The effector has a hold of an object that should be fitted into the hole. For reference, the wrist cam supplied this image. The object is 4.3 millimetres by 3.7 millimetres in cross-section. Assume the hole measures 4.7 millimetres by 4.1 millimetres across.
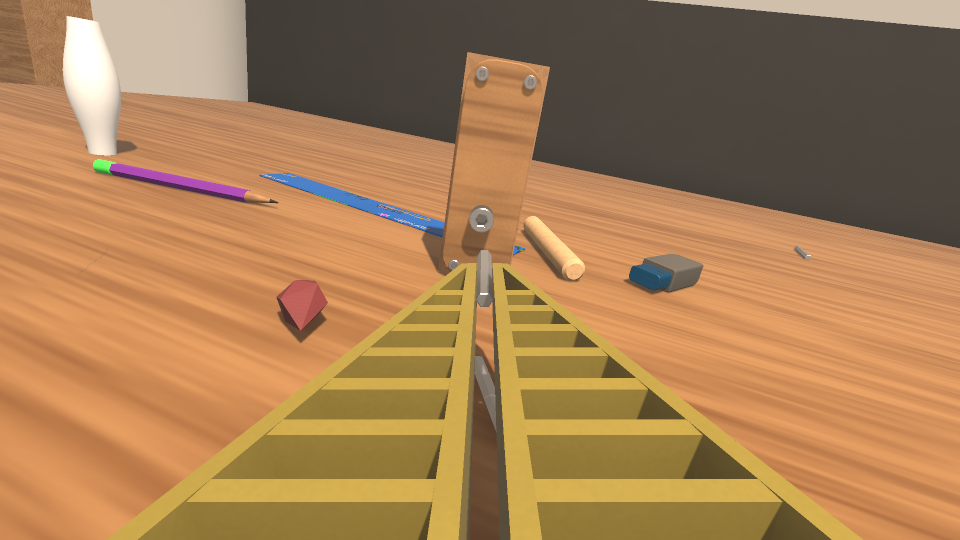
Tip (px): (484, 255)
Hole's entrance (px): (481, 220)
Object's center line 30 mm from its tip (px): (484, 293)
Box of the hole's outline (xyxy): [476, 215, 487, 225]

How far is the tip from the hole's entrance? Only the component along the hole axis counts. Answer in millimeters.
Hard to tell when looking along the axis: roughly 30 to 48 mm. A side view would settle it.
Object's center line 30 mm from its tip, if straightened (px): (484, 293)
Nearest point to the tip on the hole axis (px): (480, 248)
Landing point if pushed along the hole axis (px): (484, 225)

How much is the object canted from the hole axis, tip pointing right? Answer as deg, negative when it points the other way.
0.0

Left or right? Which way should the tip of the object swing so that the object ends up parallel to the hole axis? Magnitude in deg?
0.0°

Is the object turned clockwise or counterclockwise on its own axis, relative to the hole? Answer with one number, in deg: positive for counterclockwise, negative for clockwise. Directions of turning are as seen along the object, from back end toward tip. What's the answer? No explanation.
+9.3

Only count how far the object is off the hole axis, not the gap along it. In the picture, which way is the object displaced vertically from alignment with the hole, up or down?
Down
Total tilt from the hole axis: 0.0°
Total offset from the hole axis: 2.4 mm
